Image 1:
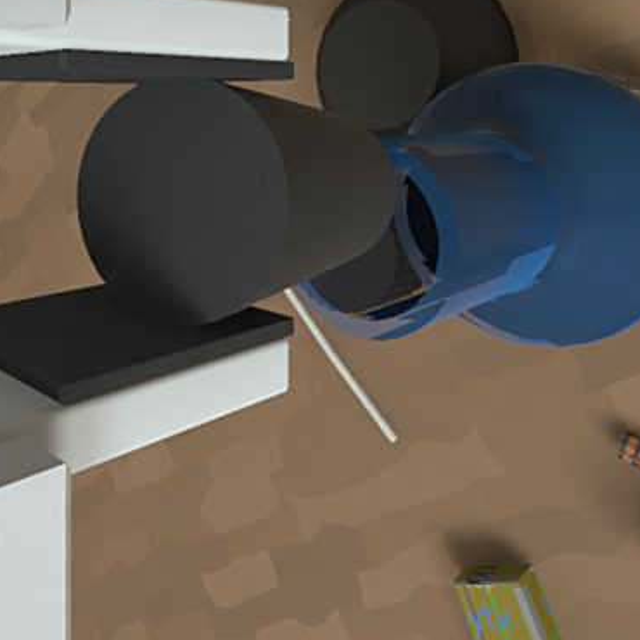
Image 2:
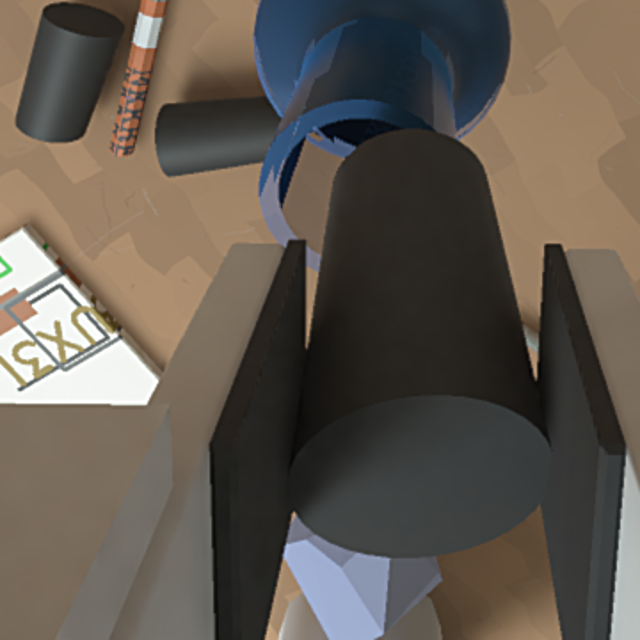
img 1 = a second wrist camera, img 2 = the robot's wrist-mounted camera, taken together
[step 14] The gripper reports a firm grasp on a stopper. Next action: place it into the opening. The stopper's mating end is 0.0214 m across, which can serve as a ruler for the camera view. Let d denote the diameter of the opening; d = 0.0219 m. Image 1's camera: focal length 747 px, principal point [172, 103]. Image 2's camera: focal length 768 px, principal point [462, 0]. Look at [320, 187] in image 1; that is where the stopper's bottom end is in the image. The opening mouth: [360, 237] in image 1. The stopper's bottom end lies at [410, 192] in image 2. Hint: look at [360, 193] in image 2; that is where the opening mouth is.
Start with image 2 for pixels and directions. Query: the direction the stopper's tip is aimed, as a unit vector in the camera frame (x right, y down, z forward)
[-0.09, -0.45, 0.89]

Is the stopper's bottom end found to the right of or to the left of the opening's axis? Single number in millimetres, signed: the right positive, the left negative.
6.5

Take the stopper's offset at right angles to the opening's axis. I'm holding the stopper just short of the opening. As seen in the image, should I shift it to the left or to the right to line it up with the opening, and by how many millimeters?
To the left, 6.5 mm

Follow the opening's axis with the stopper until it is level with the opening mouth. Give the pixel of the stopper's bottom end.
[411, 173]

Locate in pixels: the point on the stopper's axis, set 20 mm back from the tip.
[416, 323]

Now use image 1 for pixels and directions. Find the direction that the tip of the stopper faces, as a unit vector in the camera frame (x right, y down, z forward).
[0.53, 0.07, 0.84]

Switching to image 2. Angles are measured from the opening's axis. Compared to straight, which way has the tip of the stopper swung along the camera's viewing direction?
Toward the camera

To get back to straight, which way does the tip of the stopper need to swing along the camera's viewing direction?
Away from the camera

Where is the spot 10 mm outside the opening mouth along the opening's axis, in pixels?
[354, 234]

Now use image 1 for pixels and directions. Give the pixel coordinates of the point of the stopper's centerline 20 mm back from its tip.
[253, 192]

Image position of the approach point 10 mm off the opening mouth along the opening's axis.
[319, 245]

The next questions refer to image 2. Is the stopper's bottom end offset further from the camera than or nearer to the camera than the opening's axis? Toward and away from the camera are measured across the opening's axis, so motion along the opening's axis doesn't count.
Nearer

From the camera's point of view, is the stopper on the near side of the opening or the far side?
The near side.

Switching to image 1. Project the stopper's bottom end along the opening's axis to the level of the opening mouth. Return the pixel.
[341, 185]

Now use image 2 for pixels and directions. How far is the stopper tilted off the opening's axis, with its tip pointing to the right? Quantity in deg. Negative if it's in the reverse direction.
-3.6

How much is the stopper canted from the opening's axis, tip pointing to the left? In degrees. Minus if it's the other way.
3.6

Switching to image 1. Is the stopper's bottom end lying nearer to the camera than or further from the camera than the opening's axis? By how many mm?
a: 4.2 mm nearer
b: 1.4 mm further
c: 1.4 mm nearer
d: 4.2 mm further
b

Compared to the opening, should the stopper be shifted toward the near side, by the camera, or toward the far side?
Toward the near side, 1.4 mm.
